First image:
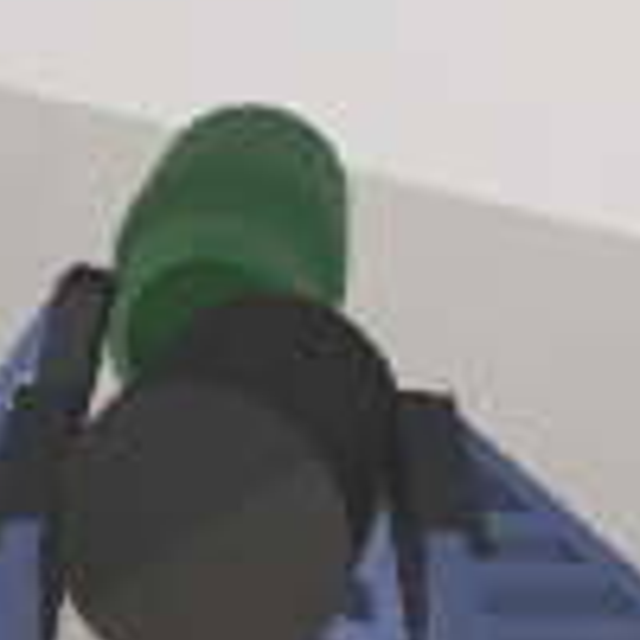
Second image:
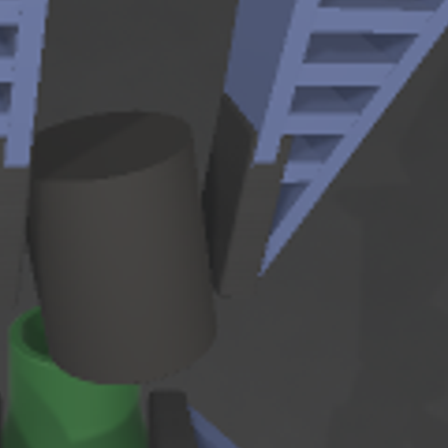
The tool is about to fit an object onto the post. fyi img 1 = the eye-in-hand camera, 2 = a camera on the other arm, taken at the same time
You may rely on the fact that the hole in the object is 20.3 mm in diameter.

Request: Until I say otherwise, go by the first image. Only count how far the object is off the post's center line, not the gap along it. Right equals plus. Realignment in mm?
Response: -8 mm

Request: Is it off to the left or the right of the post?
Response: right

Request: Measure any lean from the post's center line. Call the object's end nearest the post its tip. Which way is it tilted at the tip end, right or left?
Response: right

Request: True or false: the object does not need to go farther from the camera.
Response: True

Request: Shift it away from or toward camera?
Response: Toward
